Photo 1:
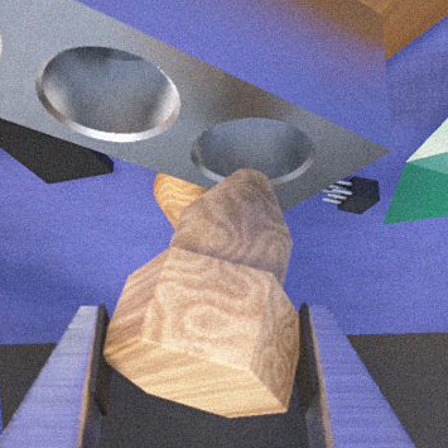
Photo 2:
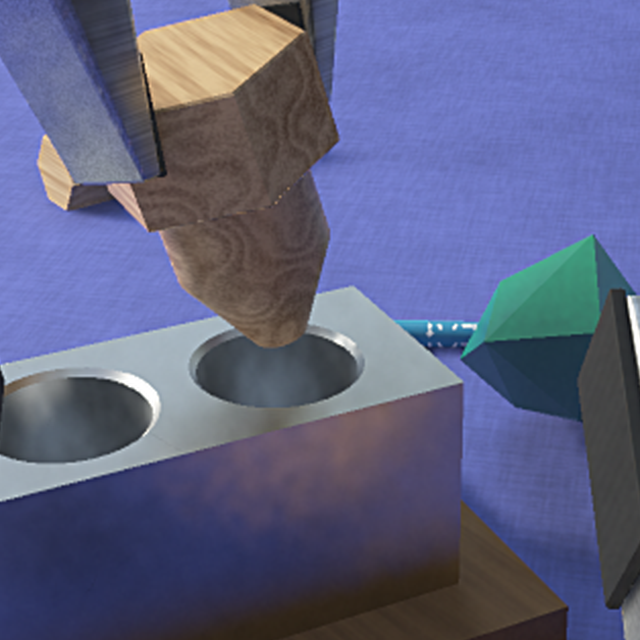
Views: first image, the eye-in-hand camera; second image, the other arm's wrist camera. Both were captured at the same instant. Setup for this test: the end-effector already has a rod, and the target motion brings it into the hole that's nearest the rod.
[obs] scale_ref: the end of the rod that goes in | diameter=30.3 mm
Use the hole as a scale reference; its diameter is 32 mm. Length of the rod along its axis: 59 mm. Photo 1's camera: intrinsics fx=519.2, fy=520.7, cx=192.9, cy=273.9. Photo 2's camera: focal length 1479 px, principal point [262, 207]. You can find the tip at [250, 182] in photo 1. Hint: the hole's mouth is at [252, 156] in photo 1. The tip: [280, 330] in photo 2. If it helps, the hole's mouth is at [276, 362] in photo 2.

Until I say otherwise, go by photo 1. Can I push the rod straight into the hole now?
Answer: Not yet. Tilt the rod's tail end 12° to the right and 10° away from the viewer, pivoting on its tip. Move the rod 1.2 mm toward the viewer. Then slide it straight in.

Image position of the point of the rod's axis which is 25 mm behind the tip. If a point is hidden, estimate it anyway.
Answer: [228, 256]

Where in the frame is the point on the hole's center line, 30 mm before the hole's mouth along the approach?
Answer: [249, 256]

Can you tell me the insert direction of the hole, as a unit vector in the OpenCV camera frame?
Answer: [0.06, -0.94, 0.34]

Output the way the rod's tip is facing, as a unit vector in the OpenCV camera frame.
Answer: [0.28, -0.84, 0.46]

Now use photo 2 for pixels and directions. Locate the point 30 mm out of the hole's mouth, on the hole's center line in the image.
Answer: [272, 223]

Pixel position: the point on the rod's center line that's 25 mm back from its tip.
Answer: [242, 223]

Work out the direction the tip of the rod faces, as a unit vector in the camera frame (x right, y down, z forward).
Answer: [0.29, 0.84, 0.46]

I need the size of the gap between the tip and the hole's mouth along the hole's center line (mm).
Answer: 7.5

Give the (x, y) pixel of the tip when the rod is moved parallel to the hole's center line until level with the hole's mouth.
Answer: [281, 364]

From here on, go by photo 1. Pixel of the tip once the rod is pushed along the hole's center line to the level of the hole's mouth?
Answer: [251, 158]

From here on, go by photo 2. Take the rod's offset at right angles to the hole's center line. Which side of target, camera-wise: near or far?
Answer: Near.

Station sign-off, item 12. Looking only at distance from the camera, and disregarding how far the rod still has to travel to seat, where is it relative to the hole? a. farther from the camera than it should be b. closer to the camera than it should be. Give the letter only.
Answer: b
